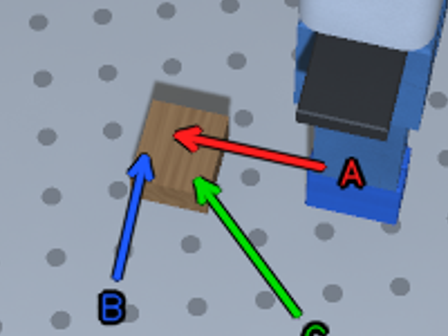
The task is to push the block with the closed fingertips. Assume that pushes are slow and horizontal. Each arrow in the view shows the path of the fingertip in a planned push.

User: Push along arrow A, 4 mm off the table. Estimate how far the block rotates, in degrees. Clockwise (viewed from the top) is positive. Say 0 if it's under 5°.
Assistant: -27
